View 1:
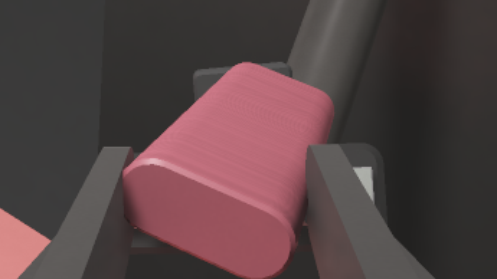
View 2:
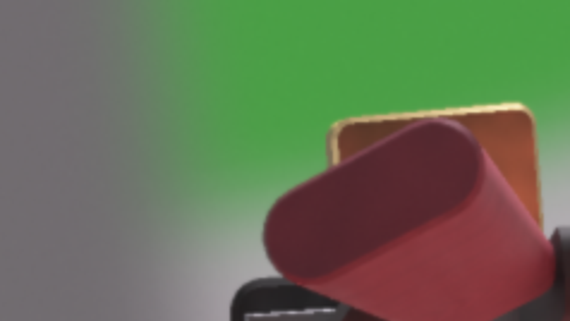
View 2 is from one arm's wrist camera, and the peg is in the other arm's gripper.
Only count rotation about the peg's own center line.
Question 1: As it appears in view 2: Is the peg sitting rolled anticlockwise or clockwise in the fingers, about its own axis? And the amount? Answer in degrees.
anticlockwise, 22°

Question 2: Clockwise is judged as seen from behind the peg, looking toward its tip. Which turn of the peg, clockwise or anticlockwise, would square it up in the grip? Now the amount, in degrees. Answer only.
anticlockwise, 22°

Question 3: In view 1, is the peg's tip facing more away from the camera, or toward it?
away

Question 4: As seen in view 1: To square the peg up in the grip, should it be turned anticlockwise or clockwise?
anticlockwise

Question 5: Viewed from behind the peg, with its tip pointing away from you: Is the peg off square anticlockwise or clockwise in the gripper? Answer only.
clockwise
